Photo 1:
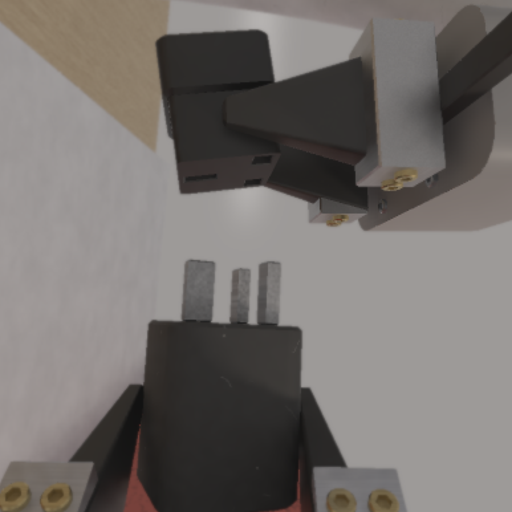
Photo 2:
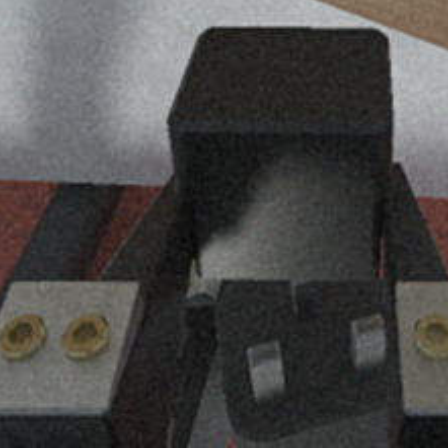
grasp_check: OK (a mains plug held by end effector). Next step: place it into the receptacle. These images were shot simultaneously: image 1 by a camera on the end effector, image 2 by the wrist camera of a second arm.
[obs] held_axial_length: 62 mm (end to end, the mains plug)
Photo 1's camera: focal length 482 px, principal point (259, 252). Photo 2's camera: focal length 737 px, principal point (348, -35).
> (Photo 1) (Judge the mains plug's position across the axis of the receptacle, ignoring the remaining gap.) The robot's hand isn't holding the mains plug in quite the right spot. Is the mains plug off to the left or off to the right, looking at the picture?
It's off to the left.
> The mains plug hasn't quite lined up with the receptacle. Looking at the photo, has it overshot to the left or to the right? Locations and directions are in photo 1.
It has overshot to the left.
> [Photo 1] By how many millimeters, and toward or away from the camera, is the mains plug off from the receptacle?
1.5 mm away from the camera.
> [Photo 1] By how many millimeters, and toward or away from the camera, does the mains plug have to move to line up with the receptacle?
1.5 mm toward the camera.
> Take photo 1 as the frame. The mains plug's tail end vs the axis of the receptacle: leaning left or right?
left
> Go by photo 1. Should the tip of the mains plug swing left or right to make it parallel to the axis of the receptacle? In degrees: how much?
left, 11°
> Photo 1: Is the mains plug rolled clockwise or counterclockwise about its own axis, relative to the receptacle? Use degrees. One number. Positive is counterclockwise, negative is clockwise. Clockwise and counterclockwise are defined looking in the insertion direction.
-16
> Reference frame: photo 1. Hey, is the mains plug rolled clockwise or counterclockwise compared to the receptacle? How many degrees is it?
clockwise, 16°
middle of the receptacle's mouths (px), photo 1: (225, 175)
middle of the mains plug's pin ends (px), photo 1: (224, 263)
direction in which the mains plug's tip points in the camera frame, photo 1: [0.04, -0.99, 0.15]
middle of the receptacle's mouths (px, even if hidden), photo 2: (293, 220)
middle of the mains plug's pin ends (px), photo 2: (307, 296)
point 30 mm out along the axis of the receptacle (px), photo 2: (297, 324)
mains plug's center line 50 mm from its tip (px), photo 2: (313, 399)
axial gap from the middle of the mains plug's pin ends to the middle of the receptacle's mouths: 25.6 mm
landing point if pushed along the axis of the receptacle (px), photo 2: (304, 206)
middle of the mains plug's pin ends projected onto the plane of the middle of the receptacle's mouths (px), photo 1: (213, 178)
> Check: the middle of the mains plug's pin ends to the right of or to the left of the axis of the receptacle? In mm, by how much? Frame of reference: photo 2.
right, 2.2 mm
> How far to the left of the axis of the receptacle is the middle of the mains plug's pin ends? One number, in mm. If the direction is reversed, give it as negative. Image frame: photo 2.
-2.2
